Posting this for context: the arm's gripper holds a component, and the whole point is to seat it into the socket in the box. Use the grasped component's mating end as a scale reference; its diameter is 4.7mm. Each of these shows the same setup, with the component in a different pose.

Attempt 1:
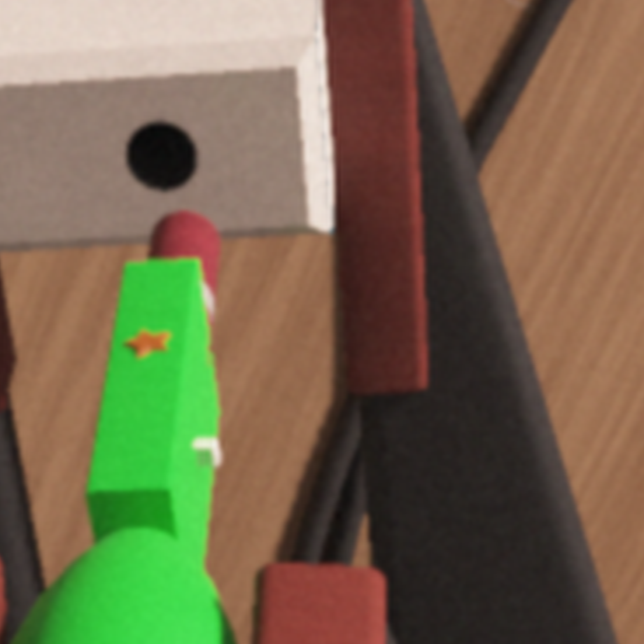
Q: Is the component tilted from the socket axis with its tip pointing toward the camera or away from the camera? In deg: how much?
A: Toward, 2.6 degrees
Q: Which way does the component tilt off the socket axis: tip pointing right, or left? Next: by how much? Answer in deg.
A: Right, 0.1 degrees
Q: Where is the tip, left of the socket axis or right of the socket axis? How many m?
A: Right, 0.0024 m
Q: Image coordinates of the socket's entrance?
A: (161, 156)
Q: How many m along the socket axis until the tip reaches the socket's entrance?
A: 0.0157 m

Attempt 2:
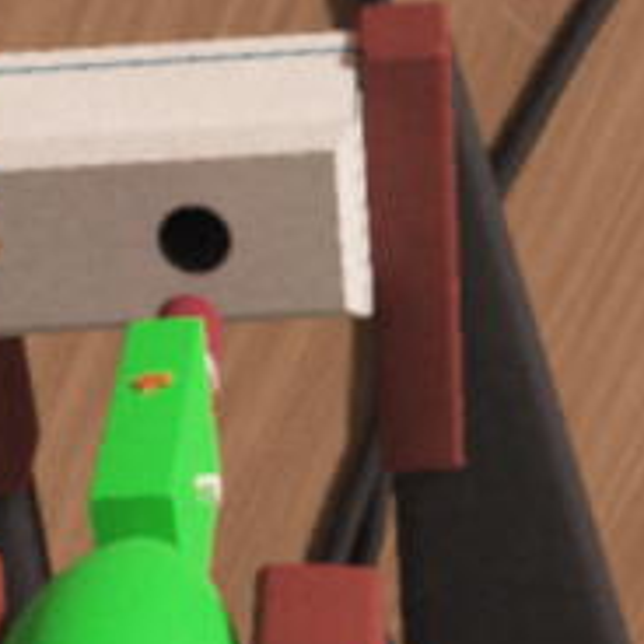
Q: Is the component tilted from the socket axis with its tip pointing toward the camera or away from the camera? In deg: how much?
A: Away, 5.6 degrees
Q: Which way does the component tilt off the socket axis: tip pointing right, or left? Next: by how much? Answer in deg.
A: Right, 1.3 degrees
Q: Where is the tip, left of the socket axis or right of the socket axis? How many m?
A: Right, 0.0003 m
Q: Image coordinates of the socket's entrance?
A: (194, 240)
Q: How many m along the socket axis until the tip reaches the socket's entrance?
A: 0.0078 m

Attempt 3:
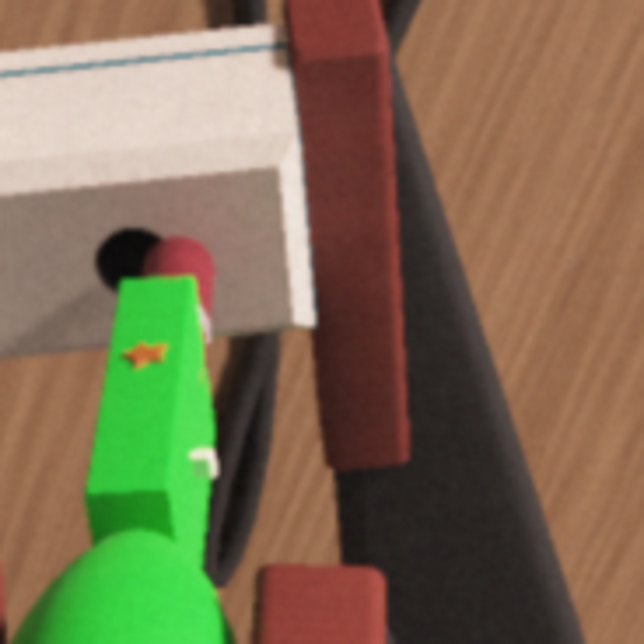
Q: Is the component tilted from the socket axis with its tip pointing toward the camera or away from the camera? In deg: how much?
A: Away, 4.5 degrees
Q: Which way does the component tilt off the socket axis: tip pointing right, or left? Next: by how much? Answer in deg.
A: Right, 5.4 degrees
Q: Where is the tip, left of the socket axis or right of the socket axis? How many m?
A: Right, 0.0030 m
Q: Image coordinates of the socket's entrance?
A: (134, 262)
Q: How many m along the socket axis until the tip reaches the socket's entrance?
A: 0.0004 m

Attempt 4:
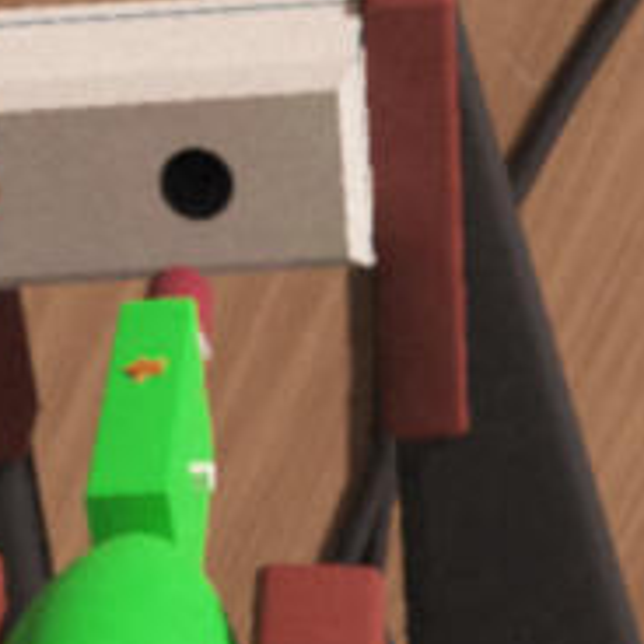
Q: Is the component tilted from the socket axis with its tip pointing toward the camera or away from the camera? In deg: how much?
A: 0.0 degrees
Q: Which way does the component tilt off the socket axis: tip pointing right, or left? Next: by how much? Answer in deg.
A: 0.0 degrees
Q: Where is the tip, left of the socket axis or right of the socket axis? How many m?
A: Left, 0.0001 m
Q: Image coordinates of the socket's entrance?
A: (196, 184)
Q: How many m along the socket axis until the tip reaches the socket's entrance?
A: 0.0088 m

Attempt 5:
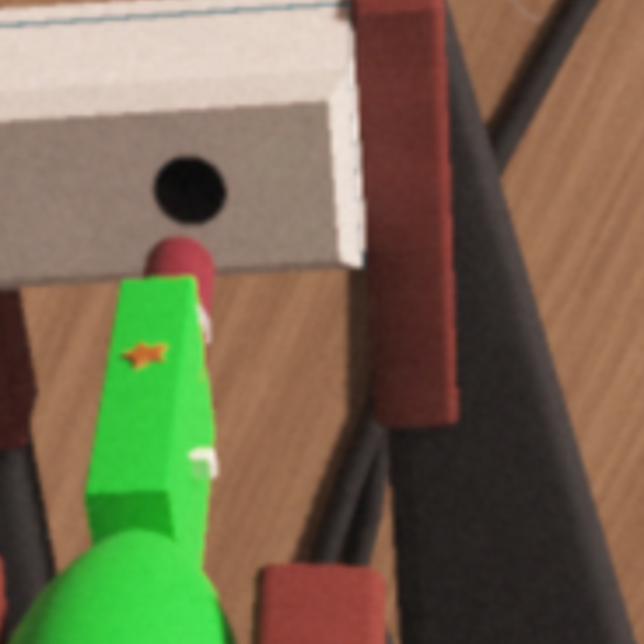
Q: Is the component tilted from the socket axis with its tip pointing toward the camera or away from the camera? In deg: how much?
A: 0.0 degrees
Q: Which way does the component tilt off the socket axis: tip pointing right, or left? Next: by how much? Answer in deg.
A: 0.0 degrees
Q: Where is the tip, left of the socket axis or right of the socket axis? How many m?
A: 0.0000 m
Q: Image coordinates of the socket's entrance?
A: (189, 191)
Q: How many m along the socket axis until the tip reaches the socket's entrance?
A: 0.0112 m
